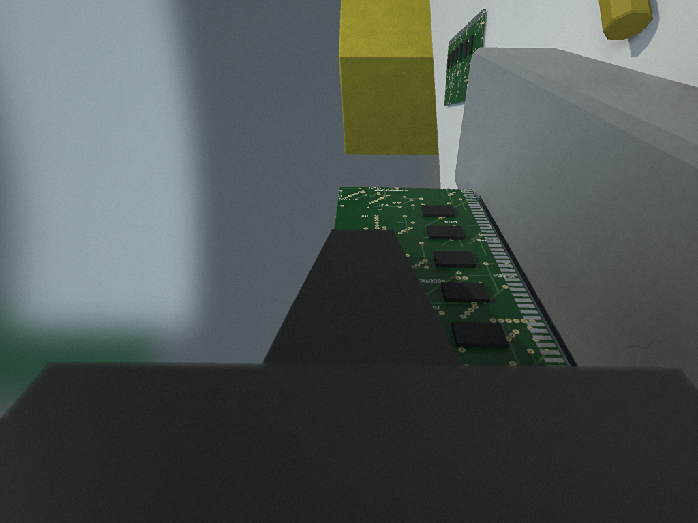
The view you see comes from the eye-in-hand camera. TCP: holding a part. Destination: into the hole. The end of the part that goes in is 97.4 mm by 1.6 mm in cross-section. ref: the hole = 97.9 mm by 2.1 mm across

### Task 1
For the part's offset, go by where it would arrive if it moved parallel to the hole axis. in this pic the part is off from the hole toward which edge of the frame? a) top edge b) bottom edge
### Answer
a
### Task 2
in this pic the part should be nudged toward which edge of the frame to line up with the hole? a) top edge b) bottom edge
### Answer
b
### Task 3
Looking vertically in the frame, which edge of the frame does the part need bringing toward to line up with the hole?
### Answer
The bottom edge
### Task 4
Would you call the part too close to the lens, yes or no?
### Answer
No
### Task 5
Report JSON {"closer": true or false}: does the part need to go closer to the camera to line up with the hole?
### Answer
{"closer": true}
